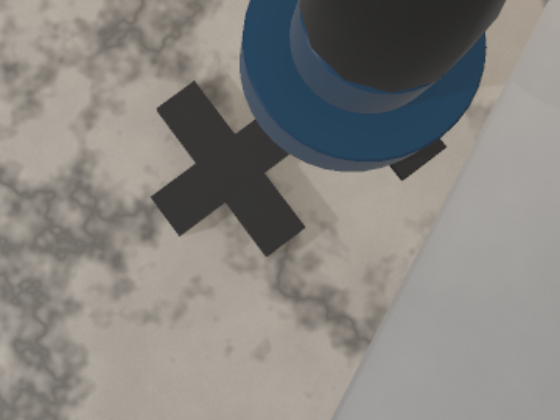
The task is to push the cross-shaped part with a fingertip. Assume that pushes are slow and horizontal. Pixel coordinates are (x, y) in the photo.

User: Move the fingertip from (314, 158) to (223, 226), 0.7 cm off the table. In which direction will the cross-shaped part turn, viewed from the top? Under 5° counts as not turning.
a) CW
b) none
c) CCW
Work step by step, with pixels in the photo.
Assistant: In the photo, it goes mostly left.
The center of mass is at (230, 168).
The push's line passes below the center of mass.
Pushing left, below the center of mass, turns it clockwise.
Answer: a
